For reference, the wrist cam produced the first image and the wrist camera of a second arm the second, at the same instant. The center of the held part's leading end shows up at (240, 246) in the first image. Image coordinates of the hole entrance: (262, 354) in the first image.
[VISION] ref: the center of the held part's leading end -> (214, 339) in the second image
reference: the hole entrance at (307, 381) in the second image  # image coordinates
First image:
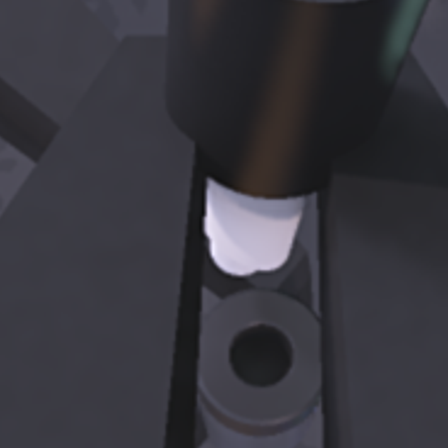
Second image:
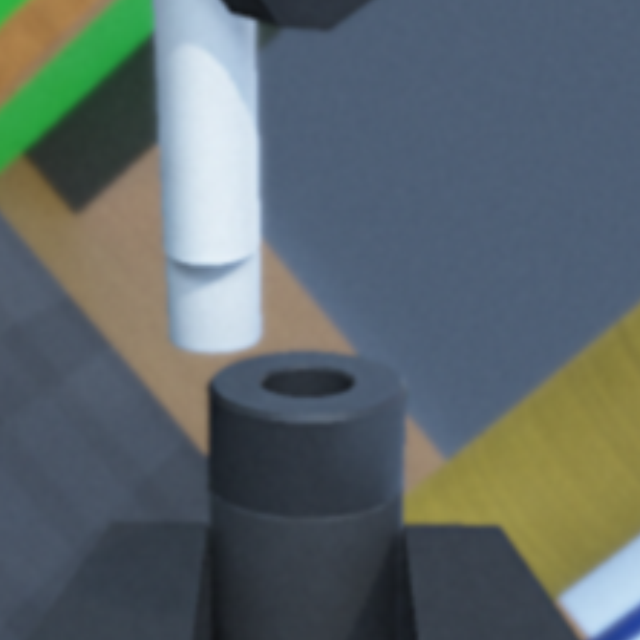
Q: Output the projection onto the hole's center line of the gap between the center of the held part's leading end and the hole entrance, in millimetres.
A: 5
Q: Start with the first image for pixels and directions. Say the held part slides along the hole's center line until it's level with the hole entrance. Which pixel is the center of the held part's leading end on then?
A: (238, 260)
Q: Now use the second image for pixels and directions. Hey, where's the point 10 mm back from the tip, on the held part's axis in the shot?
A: (209, 176)
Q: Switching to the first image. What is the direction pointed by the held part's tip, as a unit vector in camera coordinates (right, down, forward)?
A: [-0.08, 0.35, 0.93]
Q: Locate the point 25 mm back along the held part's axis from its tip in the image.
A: (258, 165)
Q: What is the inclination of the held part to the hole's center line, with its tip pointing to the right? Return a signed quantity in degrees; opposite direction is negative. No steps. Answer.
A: -2
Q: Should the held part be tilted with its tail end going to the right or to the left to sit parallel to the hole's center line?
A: Left
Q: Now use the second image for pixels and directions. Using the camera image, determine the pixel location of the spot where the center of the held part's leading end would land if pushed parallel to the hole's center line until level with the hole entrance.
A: (215, 421)
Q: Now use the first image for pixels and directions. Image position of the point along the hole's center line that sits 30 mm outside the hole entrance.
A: (275, 276)
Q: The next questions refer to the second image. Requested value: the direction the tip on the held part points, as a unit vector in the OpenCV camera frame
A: [0.01, 0.92, 0.40]
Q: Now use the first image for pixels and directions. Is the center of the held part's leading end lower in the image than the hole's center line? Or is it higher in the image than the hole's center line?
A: Higher
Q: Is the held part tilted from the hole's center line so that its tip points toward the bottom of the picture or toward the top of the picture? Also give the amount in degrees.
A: 0°
